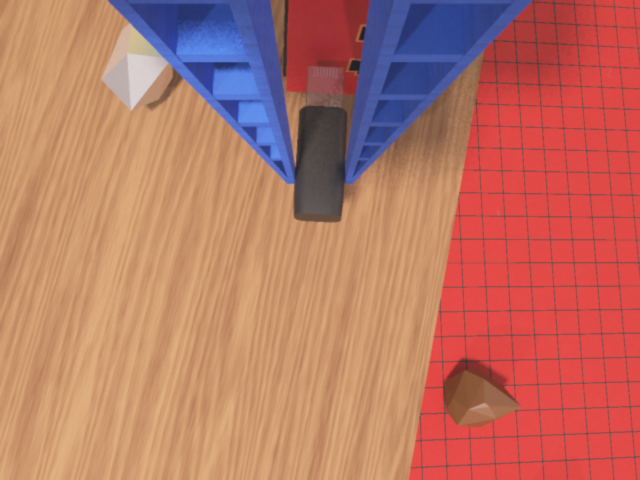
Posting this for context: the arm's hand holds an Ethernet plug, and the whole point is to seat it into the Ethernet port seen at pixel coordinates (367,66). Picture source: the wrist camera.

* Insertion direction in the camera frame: [0.00, -0.99, 0.12]
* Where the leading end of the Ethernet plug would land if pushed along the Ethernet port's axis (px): (325,59)
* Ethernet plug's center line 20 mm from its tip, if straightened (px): (325,129)
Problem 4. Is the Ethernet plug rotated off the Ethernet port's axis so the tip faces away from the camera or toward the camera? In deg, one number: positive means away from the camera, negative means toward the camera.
3
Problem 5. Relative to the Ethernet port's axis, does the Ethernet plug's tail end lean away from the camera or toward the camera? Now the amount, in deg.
3 deg toward
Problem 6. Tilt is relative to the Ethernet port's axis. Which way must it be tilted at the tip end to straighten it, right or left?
left
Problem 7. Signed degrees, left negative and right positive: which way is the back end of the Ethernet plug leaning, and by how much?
-3°
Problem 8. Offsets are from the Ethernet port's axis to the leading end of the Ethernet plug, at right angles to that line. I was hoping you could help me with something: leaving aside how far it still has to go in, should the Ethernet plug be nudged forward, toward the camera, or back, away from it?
back
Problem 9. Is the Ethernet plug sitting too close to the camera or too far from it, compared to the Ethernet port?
Too close
